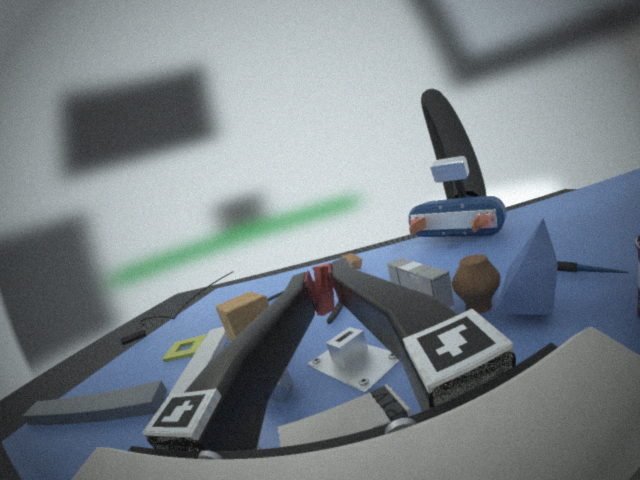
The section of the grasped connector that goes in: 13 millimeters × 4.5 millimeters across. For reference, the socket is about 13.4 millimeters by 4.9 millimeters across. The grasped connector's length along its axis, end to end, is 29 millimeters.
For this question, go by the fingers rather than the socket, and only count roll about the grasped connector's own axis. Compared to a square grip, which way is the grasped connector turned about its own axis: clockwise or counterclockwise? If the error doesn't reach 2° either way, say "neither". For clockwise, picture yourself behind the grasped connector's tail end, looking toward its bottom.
clockwise

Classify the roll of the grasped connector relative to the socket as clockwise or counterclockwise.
counterclockwise

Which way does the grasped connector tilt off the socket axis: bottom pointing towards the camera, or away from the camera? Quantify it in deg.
towards, 4°

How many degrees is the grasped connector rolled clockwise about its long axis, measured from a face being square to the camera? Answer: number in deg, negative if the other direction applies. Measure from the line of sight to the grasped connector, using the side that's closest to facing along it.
32

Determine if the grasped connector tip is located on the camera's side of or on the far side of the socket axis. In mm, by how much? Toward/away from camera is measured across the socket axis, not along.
camera's side, 9.4 mm

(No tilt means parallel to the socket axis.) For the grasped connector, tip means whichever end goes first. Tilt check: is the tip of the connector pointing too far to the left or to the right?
left

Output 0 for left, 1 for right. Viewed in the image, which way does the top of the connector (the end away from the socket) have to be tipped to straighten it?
0

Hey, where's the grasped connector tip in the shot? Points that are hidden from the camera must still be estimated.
(326, 312)

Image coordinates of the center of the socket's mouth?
(344, 336)

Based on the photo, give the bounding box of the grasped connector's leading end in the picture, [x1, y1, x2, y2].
[316, 309, 334, 316]

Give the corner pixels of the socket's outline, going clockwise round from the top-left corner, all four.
(334, 340), (349, 330), (354, 332), (339, 342)

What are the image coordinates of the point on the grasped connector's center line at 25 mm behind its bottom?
(323, 271)

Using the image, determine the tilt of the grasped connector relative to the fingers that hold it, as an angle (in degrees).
97°

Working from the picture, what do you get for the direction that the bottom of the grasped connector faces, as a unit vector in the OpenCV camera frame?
[0.06, 1.00, 0.04]

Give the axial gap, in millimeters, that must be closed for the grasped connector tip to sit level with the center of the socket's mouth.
24.4 mm

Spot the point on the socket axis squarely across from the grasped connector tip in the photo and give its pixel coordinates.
(334, 304)

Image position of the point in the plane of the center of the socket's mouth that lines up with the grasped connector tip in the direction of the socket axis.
(336, 346)
